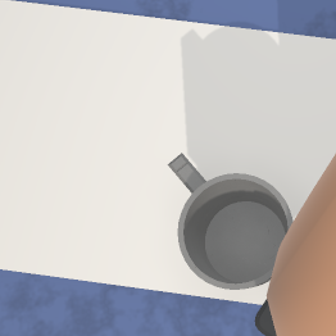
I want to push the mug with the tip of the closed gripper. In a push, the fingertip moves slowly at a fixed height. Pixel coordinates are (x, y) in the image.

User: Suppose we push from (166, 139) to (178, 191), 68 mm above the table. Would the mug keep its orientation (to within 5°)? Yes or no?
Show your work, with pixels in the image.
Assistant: In the image, it goes mostly down.
The center of mass is at (235, 230).
The push's line passes left of the center of mass.
Pushing down, left of the center of mass, turns it counterclockwise.
Answer: No
